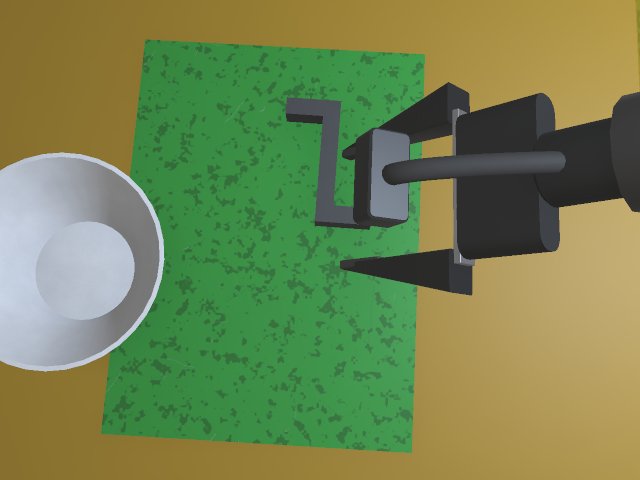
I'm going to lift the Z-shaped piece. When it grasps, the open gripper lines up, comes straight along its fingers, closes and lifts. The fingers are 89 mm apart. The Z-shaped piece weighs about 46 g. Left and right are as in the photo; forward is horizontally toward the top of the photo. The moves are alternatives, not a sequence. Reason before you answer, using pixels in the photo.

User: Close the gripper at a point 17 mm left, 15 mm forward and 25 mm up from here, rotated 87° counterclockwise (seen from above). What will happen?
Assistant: Open fingertips: (271, 180) and (379, 188)
Their height above the table: 33 mm
Way in: clear.
Between the pads: nothing. They close 13 mm short of it.
Answer: The fingers miss it, and close on air.

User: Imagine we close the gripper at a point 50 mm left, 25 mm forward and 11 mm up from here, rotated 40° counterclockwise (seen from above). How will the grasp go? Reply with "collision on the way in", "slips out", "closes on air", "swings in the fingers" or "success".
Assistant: Open fingertips: (253, 138) and (319, 218)
Their height above the table: 19 mm
Way in: a finger hits the Z-shaped piece at (331, 217).
Answer: collision on the way in

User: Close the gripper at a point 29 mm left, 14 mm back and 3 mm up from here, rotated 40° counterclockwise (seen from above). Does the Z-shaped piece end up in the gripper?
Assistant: Open fingertips: (278, 185) and (344, 265)
Their height above the table: 11 mm
Way in: clear.
The fingers overlap it by 17 mm from their tips.
They meet a corner or a slope.
That's too steep for friction to hold.
Answer: No
